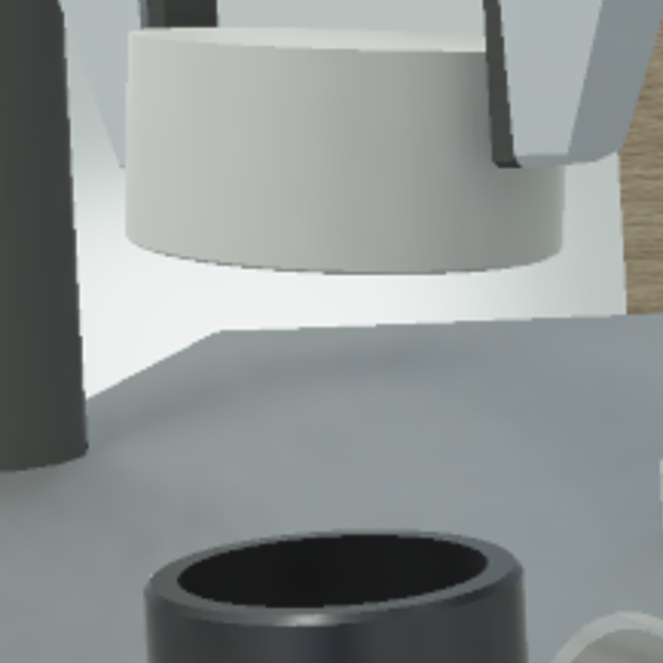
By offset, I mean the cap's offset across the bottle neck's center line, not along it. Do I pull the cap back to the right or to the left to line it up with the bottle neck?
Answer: left

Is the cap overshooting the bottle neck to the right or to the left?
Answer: right

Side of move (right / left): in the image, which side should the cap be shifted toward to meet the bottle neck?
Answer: Left

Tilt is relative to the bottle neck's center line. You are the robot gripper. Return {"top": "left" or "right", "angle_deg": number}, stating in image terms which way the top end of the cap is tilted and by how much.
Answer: {"top": "right", "angle_deg": 5}

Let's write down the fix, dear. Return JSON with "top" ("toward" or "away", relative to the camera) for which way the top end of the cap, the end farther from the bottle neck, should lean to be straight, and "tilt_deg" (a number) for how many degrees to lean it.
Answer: {"top": "away", "tilt_deg": 4}
